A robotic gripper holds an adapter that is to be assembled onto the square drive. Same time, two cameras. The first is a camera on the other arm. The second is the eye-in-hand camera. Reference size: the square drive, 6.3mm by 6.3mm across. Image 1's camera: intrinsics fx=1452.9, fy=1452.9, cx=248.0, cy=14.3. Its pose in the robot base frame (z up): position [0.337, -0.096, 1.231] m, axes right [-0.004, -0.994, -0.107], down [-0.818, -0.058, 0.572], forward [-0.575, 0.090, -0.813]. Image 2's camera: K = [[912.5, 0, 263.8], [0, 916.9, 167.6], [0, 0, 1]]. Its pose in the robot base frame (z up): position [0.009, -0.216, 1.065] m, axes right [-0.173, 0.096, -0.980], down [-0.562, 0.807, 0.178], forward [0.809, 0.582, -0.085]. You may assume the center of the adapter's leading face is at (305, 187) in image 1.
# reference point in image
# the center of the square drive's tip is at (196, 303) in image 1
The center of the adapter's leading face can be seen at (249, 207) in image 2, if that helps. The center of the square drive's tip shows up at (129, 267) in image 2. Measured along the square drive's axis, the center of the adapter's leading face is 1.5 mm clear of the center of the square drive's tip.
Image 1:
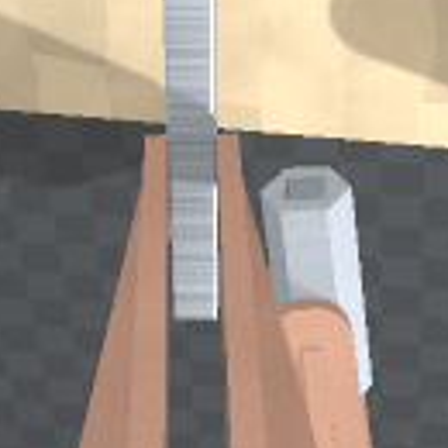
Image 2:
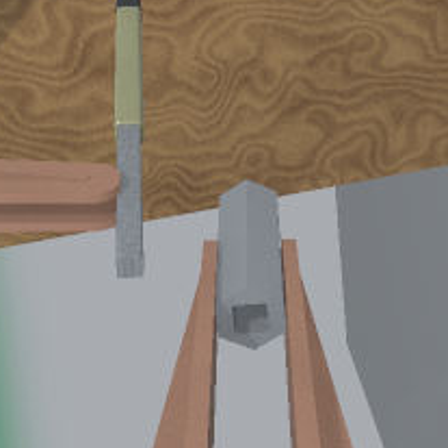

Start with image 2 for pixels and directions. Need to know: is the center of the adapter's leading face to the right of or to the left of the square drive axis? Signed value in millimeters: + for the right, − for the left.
29.2
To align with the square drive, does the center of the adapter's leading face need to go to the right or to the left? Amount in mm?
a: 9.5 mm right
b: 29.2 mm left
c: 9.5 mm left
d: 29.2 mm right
b
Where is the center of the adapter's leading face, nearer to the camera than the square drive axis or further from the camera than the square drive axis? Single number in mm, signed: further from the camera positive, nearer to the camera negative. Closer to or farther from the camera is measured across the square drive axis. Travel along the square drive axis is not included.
-16.2
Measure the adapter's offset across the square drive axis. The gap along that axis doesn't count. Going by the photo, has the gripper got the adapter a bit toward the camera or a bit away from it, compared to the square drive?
A bit toward the camera, 16.2 mm.
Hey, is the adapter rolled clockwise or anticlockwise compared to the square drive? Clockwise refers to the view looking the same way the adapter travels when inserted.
anticlockwise
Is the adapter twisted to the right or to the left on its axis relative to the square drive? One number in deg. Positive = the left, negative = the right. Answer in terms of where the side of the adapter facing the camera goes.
5
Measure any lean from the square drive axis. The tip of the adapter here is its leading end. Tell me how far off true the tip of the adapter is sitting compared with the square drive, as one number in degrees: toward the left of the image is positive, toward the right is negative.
-6°
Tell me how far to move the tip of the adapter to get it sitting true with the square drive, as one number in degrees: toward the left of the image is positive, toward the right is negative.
6°
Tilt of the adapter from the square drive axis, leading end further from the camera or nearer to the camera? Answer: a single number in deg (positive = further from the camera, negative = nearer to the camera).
7
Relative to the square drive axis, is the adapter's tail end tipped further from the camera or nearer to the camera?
nearer
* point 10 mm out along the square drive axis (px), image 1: (197, 352)
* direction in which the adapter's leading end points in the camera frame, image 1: [-0.12, -0.89, -0.44]
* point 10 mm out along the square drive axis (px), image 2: (129, 296)
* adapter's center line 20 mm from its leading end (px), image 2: (250, 255)
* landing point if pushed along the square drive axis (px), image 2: (248, 203)
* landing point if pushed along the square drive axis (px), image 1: (305, 181)
